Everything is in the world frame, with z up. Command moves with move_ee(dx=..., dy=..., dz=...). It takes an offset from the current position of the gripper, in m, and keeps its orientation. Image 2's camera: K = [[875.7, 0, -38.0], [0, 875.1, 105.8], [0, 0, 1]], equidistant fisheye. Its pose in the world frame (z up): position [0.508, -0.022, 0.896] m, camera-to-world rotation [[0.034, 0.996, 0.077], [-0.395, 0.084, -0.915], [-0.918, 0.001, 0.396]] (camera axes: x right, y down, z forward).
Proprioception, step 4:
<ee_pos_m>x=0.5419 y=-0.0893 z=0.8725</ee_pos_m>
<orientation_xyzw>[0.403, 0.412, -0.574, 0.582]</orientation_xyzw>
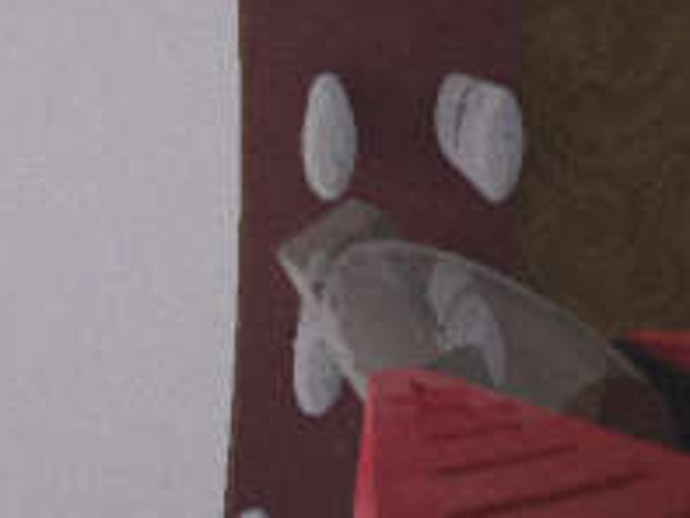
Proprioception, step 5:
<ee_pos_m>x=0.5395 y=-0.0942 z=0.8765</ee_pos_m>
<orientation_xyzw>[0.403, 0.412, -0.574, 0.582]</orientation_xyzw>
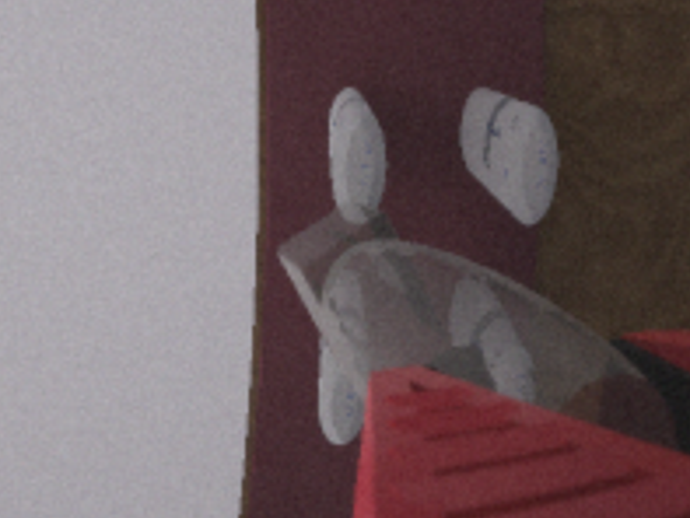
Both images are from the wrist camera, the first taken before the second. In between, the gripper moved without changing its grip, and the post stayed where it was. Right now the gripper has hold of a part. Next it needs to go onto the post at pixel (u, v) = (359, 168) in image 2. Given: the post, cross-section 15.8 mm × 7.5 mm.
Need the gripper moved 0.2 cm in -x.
move_ee(dx=-0.0020, dy=0.0000, dz=0.0000)
